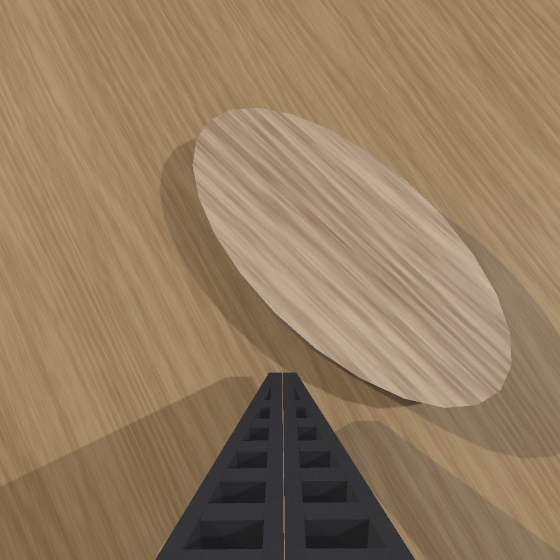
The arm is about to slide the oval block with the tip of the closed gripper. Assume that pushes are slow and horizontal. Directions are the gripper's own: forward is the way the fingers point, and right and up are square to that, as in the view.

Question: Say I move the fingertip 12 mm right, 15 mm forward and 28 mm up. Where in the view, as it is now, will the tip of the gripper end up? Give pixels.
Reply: (317, 290)

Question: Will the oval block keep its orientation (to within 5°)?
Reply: Yes

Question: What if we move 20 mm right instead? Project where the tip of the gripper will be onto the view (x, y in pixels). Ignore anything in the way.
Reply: (346, 388)

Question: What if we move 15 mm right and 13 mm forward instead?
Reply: (325, 367)

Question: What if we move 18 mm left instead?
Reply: (225, 389)

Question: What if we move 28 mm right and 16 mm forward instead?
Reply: (359, 363)
